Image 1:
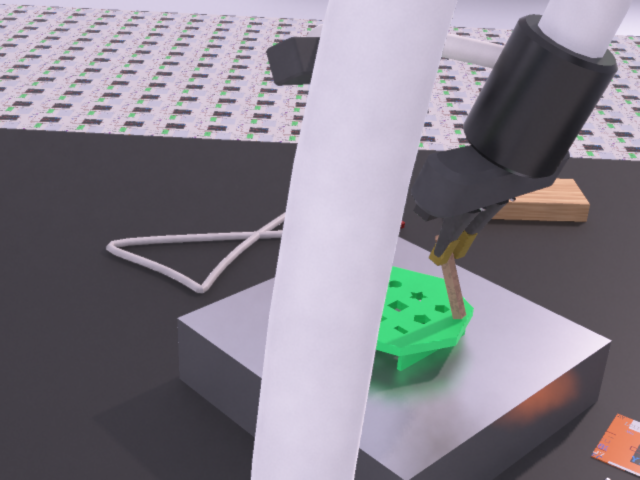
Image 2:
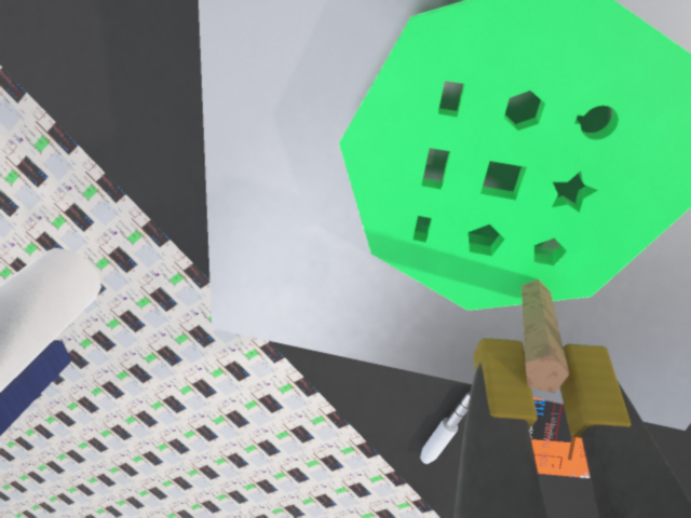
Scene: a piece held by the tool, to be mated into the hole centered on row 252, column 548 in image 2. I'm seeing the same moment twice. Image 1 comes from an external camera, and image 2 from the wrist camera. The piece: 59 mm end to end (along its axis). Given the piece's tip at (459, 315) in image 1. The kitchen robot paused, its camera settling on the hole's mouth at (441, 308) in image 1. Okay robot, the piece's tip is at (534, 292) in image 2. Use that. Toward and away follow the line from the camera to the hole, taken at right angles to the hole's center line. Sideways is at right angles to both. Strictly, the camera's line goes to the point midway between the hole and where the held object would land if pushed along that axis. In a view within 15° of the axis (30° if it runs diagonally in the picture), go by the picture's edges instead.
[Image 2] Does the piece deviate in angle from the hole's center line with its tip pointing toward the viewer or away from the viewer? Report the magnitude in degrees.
away, 17 deg
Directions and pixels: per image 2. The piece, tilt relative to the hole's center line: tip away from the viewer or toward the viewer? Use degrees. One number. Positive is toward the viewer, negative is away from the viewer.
-17
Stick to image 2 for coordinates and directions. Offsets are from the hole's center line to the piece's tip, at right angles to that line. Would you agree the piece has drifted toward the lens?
No
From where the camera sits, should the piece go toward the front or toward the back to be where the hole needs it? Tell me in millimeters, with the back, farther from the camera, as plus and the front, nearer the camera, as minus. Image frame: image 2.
-12.8 mm
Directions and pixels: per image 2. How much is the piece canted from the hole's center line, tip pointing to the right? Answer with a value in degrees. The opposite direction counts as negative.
+1
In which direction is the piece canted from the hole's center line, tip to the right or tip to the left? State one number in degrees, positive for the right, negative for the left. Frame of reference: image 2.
+1
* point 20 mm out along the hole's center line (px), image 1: (444, 282)
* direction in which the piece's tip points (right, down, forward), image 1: [0.25, 0.89, 0.39]
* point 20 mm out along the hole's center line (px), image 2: (559, 288)
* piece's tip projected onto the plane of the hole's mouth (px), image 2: (534, 290)
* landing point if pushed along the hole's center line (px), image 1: (458, 317)
